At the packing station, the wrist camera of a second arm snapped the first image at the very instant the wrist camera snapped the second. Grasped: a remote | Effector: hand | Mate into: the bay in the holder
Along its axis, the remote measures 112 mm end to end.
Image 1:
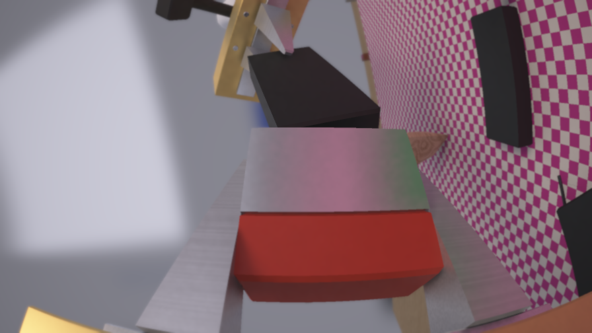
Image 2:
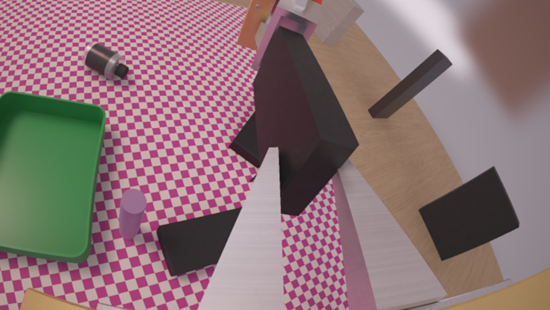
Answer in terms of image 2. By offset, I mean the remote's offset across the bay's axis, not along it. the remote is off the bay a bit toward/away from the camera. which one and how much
away, 3 mm

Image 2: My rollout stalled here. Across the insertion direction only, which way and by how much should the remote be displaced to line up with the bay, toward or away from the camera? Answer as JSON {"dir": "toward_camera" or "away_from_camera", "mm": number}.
{"dir": "toward_camera", "mm": 3}

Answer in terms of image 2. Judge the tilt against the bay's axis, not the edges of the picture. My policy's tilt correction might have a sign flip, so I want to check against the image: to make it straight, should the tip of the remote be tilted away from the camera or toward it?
The tip should be tilted toward the camera.

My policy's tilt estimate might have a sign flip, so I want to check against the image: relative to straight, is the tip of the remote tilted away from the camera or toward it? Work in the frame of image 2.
The tip is tilted away from the camera.

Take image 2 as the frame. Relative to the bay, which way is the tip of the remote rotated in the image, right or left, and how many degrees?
Left, 14 degrees

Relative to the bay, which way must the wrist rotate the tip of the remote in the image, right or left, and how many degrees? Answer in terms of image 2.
Right, 14 degrees

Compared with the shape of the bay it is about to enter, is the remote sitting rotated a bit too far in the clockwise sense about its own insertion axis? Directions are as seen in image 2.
Yes

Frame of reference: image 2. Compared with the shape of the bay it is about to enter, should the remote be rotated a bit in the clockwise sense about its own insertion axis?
No

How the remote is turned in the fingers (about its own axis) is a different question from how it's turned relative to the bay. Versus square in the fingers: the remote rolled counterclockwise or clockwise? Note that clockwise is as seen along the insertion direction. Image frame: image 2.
Clockwise
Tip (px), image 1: (333, 135)
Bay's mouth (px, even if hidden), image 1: (327, 153)
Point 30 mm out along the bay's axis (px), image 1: (323, 106)
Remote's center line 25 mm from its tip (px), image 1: (315, 110)
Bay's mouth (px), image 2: (281, 47)
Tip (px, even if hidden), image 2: (276, 58)
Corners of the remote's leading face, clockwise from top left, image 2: (280, 27), (299, 35), (273, 86), (255, 80)
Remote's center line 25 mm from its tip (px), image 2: (280, 74)
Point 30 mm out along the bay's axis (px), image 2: (272, 71)
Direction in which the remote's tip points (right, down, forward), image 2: [-0.11, -0.71, 0.70]
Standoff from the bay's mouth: 11 mm
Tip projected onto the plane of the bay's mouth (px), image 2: (279, 50)
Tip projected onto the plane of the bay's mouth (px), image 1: (335, 153)

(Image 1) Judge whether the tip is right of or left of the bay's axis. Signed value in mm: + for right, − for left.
3

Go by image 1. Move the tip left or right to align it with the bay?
Left
